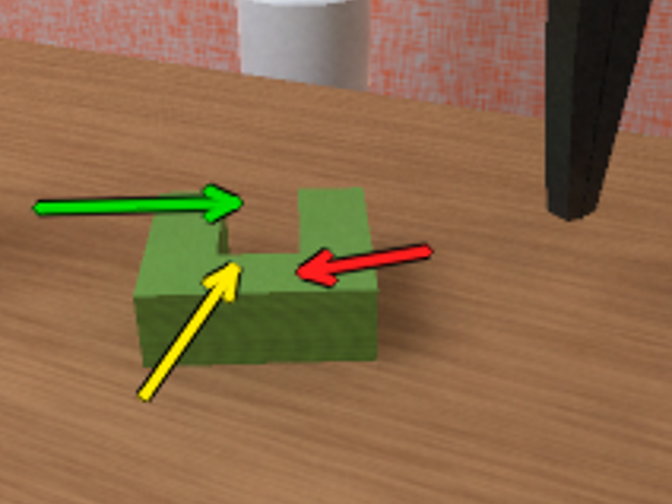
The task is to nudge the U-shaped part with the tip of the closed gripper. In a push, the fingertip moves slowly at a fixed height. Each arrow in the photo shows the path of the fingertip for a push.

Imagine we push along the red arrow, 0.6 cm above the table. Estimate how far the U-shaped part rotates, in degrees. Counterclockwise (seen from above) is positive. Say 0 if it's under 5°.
14
